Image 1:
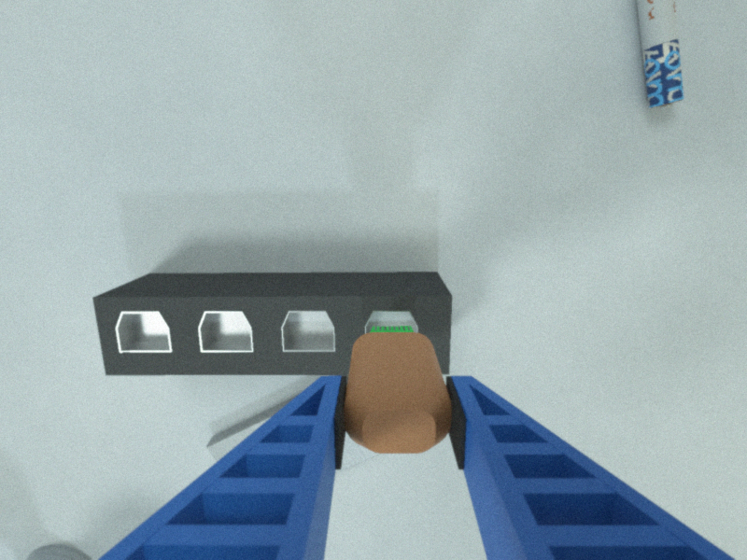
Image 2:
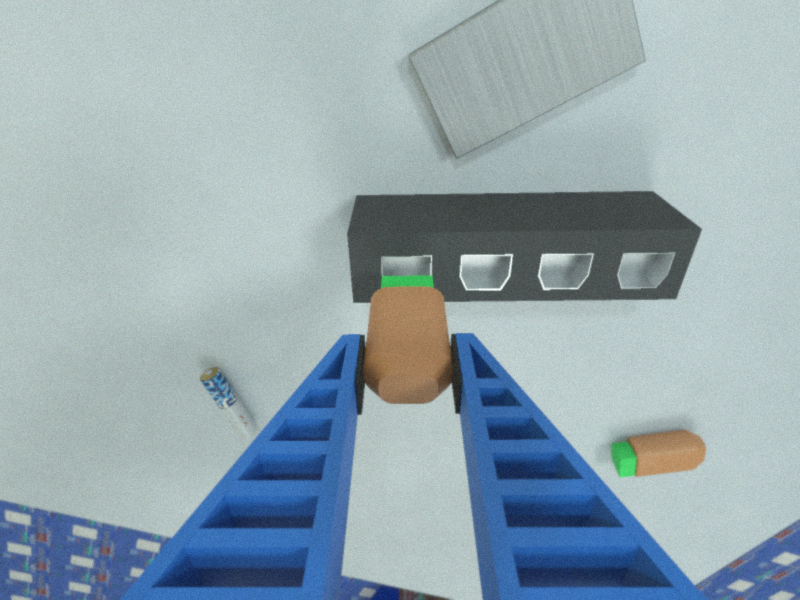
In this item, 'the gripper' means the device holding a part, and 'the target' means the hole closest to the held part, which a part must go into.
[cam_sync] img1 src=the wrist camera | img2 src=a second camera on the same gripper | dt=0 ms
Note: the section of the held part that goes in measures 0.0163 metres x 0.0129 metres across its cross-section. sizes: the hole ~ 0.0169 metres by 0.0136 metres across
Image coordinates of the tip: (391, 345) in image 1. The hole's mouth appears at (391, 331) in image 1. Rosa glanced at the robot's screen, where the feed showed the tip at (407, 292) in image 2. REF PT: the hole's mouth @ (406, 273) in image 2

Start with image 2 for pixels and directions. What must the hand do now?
It's lined up and straight, so guide it straight in.
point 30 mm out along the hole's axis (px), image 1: (394, 371)
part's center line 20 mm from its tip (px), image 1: (394, 375)
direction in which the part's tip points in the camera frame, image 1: [0.01, -0.24, 0.97]
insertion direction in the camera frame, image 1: [0.01, -0.24, 0.97]
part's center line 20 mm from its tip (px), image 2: (407, 328)
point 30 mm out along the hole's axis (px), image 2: (407, 323)
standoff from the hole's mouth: 12 mm
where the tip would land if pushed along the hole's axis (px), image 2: (407, 273)
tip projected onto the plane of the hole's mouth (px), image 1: (390, 331)

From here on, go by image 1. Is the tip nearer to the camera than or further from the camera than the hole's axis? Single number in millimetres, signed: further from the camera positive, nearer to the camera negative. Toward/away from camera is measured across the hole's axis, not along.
0
